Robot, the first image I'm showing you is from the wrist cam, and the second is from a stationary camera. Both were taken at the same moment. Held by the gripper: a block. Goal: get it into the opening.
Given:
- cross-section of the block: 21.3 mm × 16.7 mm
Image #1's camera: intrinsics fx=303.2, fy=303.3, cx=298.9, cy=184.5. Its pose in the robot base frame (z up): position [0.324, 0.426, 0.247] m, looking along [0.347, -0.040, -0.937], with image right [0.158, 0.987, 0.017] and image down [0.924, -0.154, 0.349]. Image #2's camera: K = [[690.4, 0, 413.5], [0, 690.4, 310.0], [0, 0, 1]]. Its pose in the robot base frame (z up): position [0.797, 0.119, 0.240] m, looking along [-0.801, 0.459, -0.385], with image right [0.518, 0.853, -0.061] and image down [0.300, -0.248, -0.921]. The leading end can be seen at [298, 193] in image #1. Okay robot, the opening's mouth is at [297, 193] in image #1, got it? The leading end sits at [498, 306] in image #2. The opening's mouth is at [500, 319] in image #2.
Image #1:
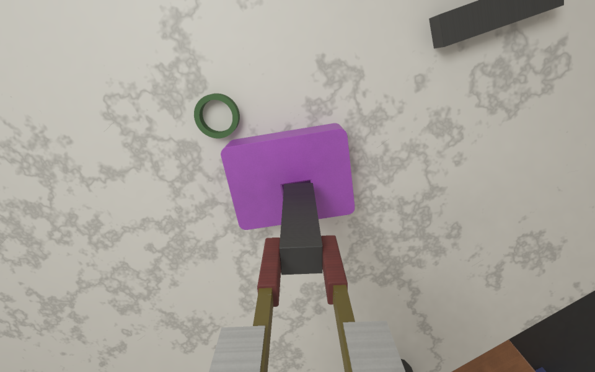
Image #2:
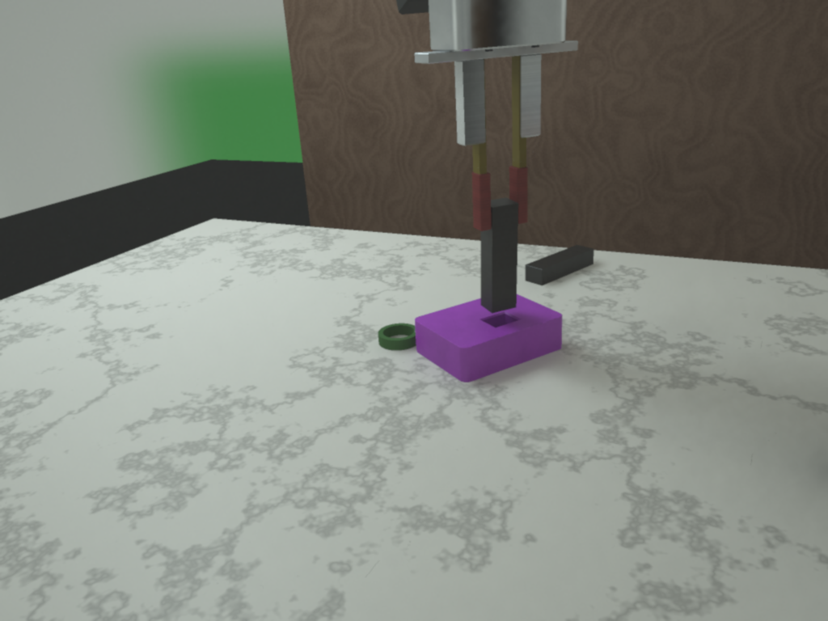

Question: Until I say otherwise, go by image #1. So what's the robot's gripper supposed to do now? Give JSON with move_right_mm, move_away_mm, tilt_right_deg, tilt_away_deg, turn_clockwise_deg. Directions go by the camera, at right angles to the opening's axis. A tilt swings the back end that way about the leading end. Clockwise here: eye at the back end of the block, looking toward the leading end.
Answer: {"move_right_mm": -0.8, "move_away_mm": 3.8, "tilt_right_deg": 0, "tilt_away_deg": -3, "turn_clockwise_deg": -7}
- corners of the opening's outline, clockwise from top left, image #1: [281, 185], [310, 180], [313, 201], [285, 206]
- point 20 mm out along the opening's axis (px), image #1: [298, 204]
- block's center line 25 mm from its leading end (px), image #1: [299, 208]
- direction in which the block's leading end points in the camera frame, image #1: [-0.02, -0.39, 0.92]
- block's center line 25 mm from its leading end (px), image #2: [498, 276]
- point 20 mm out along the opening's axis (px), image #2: [500, 294]
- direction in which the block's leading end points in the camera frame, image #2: [0.04, 0.91, 0.42]
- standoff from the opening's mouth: 9.0 mm
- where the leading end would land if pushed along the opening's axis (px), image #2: [498, 317]
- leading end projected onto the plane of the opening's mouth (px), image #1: [298, 189]
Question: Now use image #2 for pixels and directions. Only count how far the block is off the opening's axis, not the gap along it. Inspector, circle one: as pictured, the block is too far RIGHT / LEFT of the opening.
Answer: Left
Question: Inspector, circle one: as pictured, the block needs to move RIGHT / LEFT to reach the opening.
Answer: Right
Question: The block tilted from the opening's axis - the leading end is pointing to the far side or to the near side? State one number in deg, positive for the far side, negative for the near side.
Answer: 2
